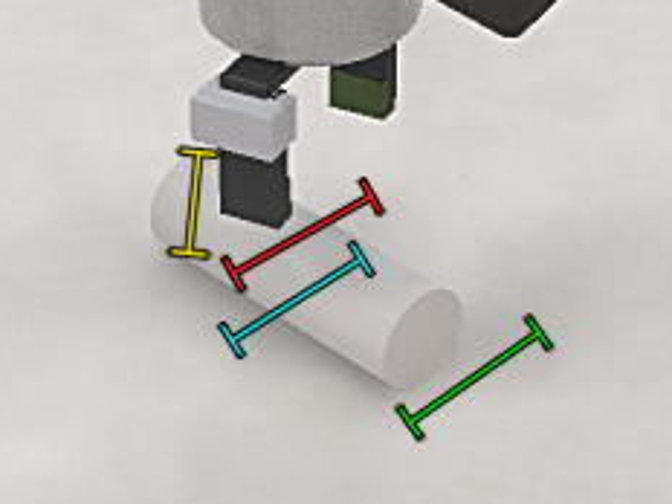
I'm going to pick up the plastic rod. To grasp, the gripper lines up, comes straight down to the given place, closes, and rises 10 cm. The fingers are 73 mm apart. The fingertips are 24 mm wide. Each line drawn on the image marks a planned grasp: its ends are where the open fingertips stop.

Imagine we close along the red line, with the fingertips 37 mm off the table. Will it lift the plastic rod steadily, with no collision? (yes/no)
no
